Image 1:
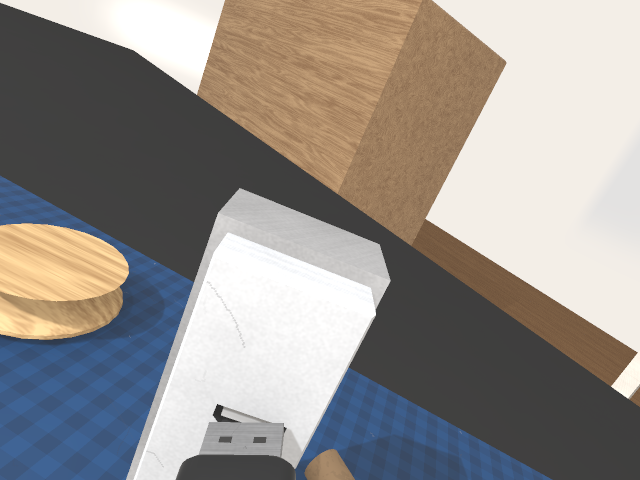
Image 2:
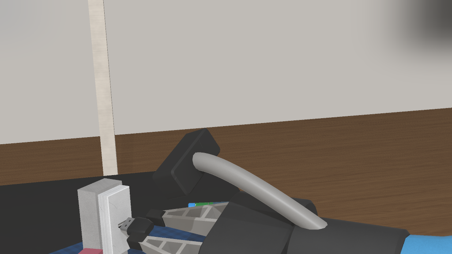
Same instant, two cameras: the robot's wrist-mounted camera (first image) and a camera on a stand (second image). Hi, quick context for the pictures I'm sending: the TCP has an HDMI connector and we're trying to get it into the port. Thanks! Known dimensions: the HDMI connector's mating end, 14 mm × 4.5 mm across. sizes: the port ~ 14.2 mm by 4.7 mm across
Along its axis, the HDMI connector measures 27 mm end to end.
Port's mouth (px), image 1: (248, 425)
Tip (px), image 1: (247, 430)
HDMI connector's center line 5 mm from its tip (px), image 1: (242, 452)
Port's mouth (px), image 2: (123, 224)
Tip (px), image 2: (124, 224)
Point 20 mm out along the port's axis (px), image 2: (141, 227)
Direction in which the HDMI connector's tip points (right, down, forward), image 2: [-0.88, -0.10, 0.46]
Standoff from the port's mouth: 1.4 mm
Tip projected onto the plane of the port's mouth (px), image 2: (123, 224)
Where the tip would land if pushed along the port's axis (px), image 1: (248, 425)
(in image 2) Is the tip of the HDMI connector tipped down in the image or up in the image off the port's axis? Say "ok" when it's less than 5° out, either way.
ok
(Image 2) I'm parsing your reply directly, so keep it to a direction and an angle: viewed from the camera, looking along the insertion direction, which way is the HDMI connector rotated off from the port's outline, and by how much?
counterclockwise 22°
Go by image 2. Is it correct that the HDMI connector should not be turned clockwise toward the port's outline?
No
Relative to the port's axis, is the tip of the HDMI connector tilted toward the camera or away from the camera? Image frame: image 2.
Toward
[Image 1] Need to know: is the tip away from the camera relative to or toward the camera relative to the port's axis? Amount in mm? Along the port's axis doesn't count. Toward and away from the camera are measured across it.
0.0 mm
